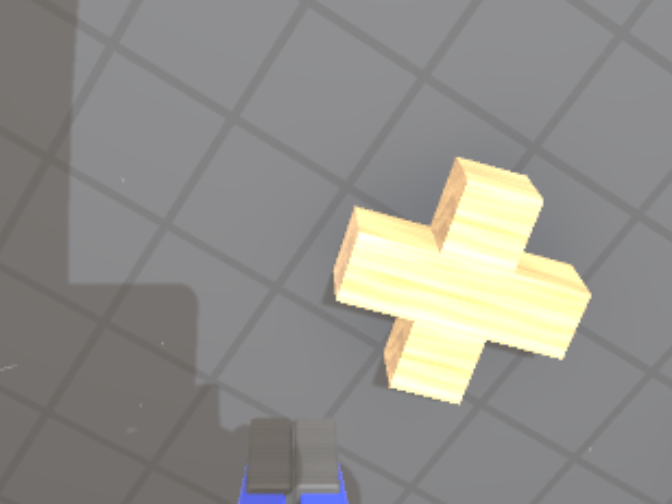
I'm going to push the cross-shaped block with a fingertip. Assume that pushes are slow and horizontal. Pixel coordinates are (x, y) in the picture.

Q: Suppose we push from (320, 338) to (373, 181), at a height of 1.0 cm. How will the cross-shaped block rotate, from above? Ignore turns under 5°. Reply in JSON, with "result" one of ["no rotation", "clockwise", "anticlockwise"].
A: {"result": "clockwise"}
